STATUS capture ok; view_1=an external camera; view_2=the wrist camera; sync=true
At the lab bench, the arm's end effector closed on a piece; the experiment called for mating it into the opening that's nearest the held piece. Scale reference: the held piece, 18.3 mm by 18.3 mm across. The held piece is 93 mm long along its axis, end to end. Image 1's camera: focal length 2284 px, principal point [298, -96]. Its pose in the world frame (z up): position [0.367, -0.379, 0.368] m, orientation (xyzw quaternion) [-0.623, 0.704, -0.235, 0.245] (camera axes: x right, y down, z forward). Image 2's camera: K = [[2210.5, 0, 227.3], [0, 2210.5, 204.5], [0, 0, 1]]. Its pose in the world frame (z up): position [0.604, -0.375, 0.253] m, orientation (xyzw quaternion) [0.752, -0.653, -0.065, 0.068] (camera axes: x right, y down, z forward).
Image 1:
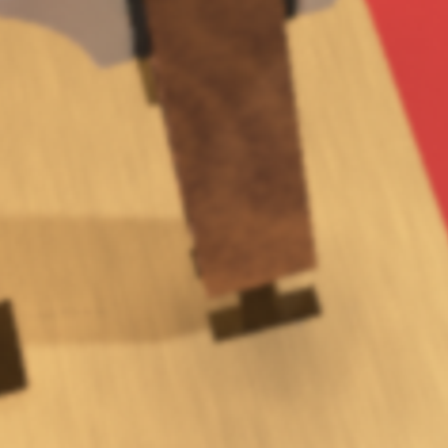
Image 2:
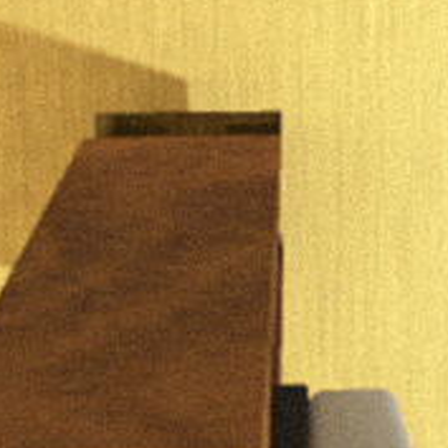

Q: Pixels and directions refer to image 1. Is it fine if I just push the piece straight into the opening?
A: Yes. It's lined up and straight, so push it straight in.
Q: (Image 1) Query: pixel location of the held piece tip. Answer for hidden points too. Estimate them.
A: [249, 239]
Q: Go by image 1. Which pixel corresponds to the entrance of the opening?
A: [255, 282]
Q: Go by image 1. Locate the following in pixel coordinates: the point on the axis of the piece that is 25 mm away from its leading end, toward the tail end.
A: [234, 157]
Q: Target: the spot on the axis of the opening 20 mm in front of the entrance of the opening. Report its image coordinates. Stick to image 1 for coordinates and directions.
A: [247, 217]
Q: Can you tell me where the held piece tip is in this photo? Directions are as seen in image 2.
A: [184, 230]
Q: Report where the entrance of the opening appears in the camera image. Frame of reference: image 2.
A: [189, 203]
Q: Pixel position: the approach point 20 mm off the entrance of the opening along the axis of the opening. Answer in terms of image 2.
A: [183, 244]
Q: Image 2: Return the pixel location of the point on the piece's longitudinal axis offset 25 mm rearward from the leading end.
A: [168, 297]
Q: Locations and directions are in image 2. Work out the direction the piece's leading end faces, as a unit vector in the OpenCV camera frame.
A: [0.03, -0.21, 0.98]
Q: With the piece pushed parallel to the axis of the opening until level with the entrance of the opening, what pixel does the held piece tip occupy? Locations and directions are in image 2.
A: [188, 203]
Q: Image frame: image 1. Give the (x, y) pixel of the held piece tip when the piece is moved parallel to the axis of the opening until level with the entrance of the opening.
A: [254, 282]
